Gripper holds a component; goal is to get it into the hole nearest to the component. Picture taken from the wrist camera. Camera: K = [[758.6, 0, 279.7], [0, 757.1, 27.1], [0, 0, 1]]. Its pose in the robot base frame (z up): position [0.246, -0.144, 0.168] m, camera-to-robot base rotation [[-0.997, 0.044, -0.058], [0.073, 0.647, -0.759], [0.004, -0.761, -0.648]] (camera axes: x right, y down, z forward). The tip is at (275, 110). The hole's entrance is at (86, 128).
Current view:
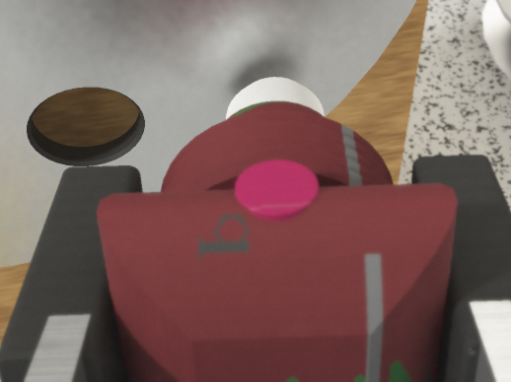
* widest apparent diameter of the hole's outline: 111 px
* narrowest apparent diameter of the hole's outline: 74 px
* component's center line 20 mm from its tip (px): (277, 193)
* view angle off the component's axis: 34 deg
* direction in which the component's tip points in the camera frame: [-0.02, -0.47, 0.88]
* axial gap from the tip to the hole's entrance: 4.1 mm
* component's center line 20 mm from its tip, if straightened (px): (305, 212)
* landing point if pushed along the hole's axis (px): (269, 93)
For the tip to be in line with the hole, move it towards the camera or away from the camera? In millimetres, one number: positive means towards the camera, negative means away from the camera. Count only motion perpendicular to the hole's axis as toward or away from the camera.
-0.8
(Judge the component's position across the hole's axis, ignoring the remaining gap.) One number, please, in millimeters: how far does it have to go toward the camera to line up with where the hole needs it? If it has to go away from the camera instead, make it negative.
-0.8 mm
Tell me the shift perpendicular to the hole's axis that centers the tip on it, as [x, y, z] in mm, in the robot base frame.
[29.3, 4.2, -1.6]
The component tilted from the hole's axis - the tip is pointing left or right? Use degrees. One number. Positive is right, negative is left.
11
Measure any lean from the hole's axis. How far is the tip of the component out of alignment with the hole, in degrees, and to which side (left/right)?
11 degrees, right
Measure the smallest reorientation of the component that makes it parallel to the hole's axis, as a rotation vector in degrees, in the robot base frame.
[-12, -2, 11]
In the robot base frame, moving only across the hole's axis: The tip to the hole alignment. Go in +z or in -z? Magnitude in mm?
1.6 mm -z
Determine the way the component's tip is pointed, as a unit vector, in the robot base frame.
[-0.05, -0.98, -0.22]
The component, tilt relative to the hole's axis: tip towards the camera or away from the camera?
away
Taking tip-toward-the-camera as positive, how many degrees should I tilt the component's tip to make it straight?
13 degrees
